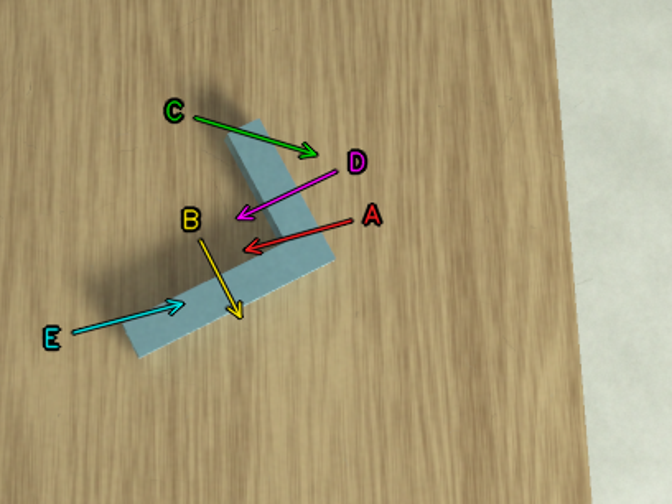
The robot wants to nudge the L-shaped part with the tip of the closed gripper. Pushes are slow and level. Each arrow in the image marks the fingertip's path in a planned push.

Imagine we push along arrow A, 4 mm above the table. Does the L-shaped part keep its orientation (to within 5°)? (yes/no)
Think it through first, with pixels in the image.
The push goes from [351, 220] to [246, 249].
In the image, it goes mostly left.
The center of mass is at [243, 251].
The push's line passes through the center of mass.
Pushing left, through the center of mass, slides it with almost no turn.
Answer: yes
